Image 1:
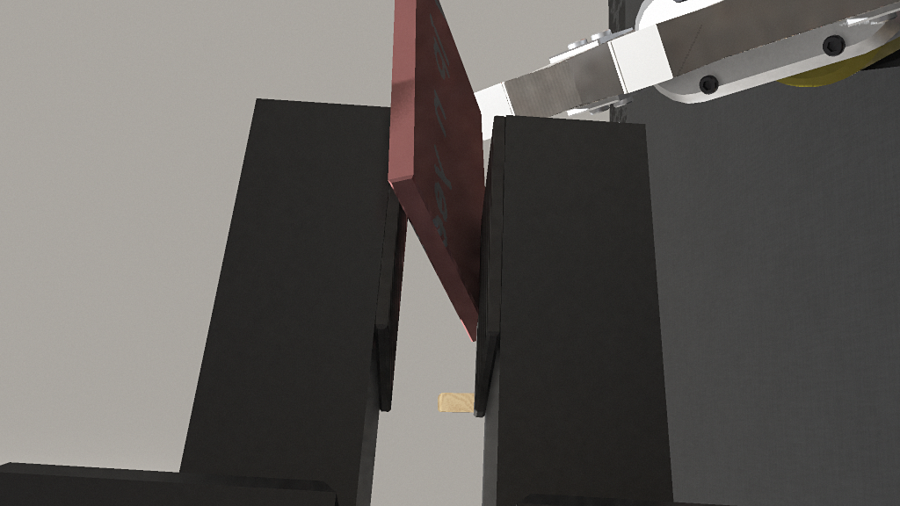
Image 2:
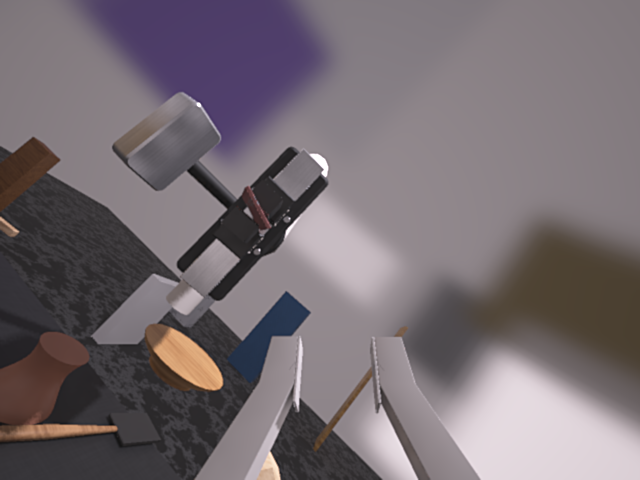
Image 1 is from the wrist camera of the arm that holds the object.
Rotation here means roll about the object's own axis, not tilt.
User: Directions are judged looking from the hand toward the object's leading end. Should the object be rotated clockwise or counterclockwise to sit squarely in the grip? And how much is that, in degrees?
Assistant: 19° clockwise

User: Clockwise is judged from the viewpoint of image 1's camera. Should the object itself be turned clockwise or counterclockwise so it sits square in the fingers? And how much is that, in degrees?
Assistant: 19° clockwise

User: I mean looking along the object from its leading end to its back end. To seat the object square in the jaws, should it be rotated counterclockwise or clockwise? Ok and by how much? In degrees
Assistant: 19° counterclockwise
